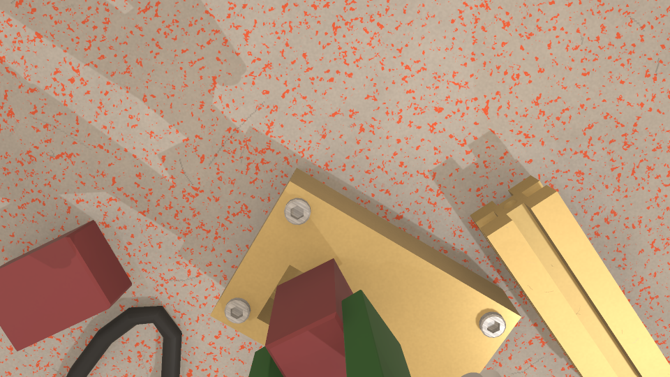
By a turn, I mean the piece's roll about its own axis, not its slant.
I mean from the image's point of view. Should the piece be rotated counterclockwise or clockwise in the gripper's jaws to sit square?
counterclockwise
